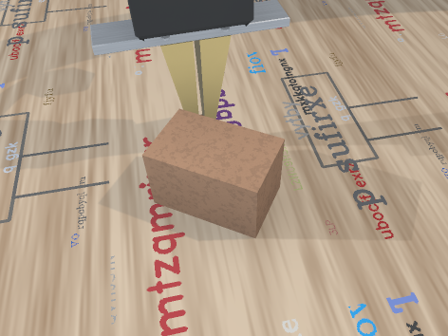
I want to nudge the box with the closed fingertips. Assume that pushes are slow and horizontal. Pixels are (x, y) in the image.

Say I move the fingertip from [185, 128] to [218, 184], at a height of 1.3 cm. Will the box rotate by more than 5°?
Yes.
